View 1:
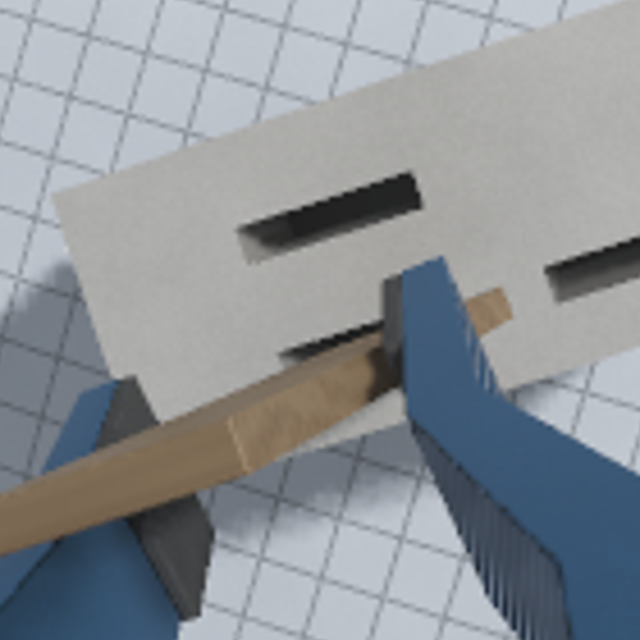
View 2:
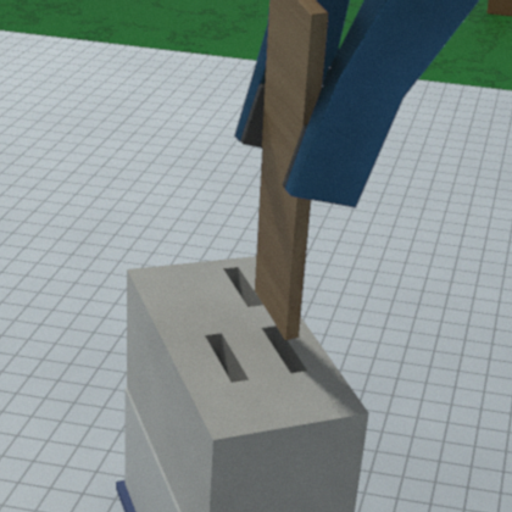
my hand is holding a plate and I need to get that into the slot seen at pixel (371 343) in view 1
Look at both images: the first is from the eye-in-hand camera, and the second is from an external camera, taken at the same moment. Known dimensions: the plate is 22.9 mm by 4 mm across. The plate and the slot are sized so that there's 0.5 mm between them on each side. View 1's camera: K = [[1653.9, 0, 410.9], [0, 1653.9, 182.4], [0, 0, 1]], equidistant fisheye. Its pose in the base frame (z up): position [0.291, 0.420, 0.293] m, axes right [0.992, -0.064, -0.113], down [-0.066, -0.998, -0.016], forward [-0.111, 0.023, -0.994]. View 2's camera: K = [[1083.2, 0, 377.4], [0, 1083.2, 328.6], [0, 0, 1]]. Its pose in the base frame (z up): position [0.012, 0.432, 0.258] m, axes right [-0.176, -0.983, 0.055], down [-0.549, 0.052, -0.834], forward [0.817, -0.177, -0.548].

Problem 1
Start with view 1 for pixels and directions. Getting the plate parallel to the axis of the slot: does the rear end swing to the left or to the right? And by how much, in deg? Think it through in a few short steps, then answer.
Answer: Leading end at (422, 333)
50 mm back along its center line: (295, 396)
If it were straight, that would be at (377, 410)
The difference has a component of 82.4 px to the left
At about 10.69 px/mm, that's 82.4 / 10.69 = 7.7 mm
Its rear end leans asin(7.7 / 50) = 9° that way, so its leading end points to the right
Answer: right, 9 degrees

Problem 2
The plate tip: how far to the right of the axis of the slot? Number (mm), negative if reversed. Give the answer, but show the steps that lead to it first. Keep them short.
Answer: Leading end at (422, 333), slot at (371, 343)
Gap along the axis ≈ 6.9 mm
Pushed straight in, it lands at (427, 325)
Its miss has a component of 56.0 px to the right
Scale that way ≈ 7.87 px/mm
Offset = 56.0 / 7.87 = 7.1 mm
Answer: 7.1

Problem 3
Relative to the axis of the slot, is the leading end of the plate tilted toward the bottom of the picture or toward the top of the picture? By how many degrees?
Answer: down, 1 degree

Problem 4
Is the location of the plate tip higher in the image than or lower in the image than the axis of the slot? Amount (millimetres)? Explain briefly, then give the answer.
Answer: Leading end at (422, 333), slot at (371, 343)
Gap along the axis ≈ 6.9 mm
Pushed straight in, it lands at (427, 325)
Its miss has a component of 19.1 px toward the top of the picture
Scale that way ≈ 7.81 px/mm
Offset = 19.1 / 7.81 = 2.4 mm
Answer: higher, 2.4 mm
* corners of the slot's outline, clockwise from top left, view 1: (276, 352), (454, 296), (466, 333), (289, 389)
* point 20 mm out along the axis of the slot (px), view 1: (351, 369)
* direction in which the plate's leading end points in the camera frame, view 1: [0.24, -0.03, 0.97]
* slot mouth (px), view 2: (283, 348)
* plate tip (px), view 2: (276, 314)
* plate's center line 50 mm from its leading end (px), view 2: (287, 162)
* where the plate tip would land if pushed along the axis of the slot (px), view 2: (274, 334)

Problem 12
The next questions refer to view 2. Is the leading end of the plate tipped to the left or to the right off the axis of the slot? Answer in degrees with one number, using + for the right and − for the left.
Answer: 1
